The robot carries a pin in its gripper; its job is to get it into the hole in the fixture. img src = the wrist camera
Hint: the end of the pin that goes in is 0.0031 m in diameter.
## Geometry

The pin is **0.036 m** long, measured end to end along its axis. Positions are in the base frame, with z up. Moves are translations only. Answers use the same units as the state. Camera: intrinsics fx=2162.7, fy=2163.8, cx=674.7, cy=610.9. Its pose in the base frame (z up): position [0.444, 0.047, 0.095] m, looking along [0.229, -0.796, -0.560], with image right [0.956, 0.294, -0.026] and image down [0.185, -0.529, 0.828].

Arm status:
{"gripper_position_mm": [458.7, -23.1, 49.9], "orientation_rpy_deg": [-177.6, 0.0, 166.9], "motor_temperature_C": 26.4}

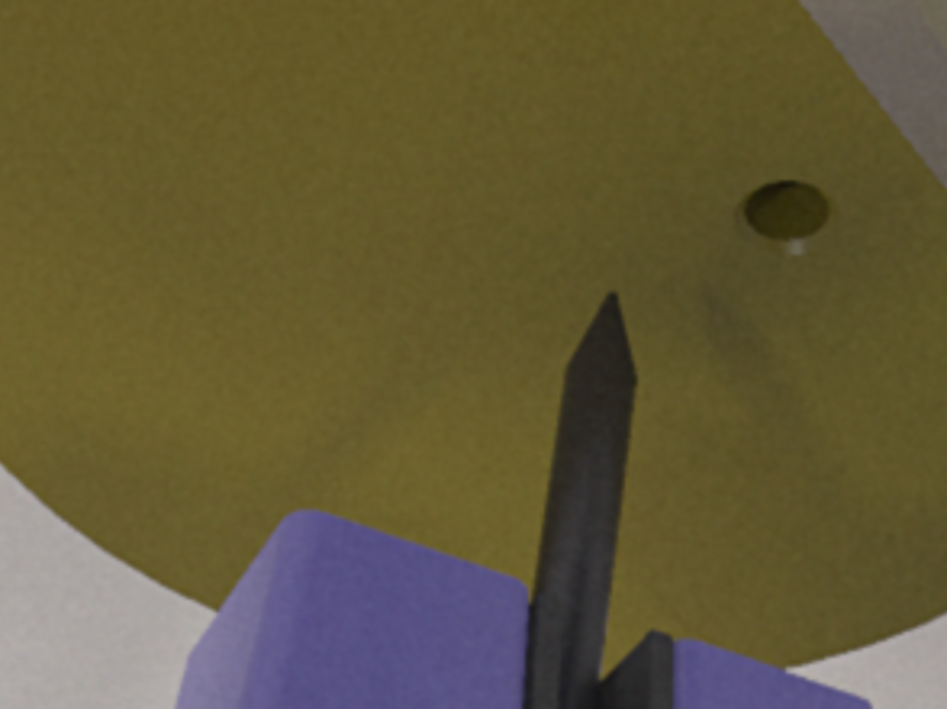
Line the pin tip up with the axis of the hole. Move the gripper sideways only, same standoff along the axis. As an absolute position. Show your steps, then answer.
Now at [458.7, -23.1, 49.9]
Move by [8.7, -1.5, 0.0]
x: 458.7 + 8.7 = 467.4
y: -23.1 - 1.5 = -24.6
z: 49.9 + 0.0 = 49.9
Answer: [467.4, -24.6, 49.9]
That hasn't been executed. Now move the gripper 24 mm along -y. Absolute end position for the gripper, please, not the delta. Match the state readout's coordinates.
[458.7, -47.1, 49.9]
